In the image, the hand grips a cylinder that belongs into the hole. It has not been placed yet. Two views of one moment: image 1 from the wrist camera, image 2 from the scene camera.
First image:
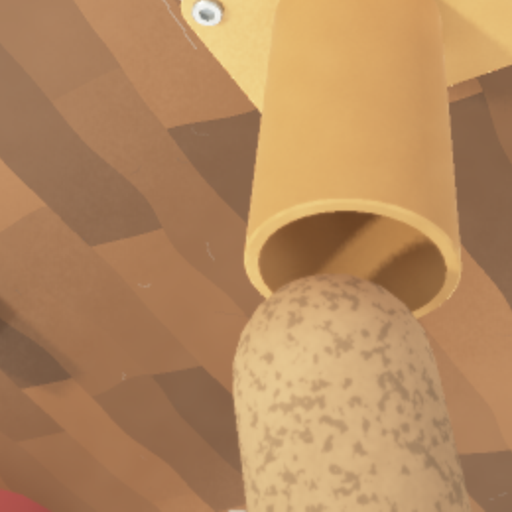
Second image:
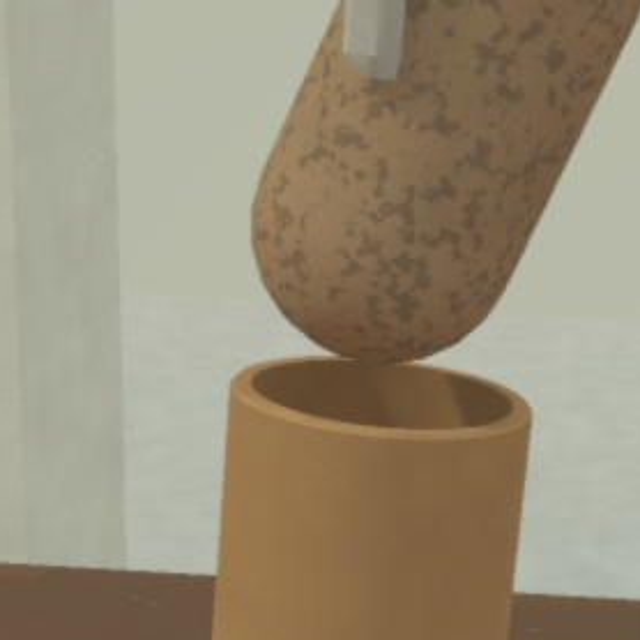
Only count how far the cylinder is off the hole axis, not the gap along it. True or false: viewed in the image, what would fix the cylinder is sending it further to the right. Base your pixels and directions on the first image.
True
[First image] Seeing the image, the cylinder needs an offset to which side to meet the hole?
The right
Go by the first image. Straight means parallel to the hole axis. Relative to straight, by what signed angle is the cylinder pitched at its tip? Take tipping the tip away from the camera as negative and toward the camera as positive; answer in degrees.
+15°
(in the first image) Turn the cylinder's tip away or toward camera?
away
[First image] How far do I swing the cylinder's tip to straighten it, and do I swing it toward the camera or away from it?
15°, away from the camera
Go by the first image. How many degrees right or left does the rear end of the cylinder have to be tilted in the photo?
13° left.
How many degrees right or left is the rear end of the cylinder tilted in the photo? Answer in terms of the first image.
13° right.
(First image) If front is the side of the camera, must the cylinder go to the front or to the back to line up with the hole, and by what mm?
To the back, 3.4 mm.
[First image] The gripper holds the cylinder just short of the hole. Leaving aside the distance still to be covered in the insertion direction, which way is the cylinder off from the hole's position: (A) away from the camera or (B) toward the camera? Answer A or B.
B
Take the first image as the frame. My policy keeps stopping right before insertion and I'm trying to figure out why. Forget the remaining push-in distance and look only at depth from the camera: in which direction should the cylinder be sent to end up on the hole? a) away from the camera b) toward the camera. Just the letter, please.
a
